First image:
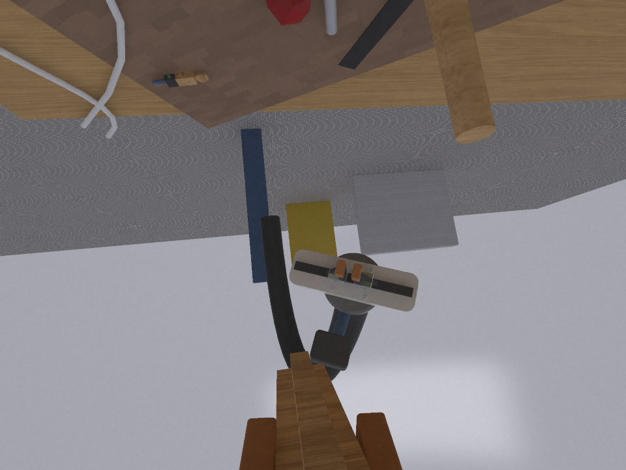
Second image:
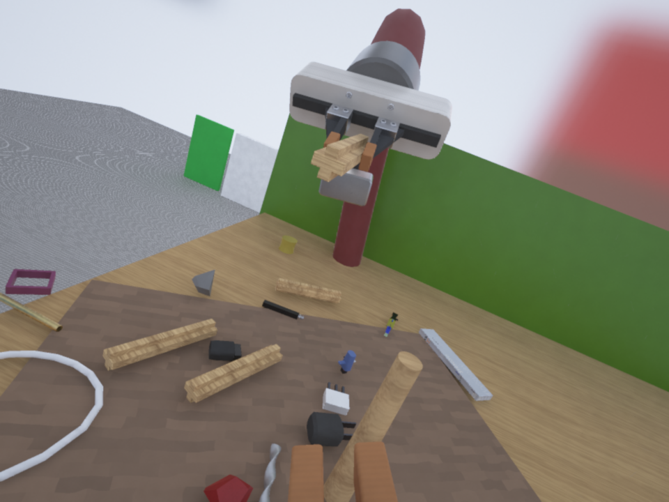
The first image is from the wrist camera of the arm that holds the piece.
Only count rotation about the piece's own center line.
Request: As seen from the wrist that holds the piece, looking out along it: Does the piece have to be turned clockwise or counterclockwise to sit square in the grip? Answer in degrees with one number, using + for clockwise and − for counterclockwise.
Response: +5
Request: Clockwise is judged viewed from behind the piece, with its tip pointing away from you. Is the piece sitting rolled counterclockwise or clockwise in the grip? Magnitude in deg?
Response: Counterclockwise, 5°
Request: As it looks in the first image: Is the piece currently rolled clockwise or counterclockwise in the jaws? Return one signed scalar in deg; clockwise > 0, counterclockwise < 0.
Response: -5
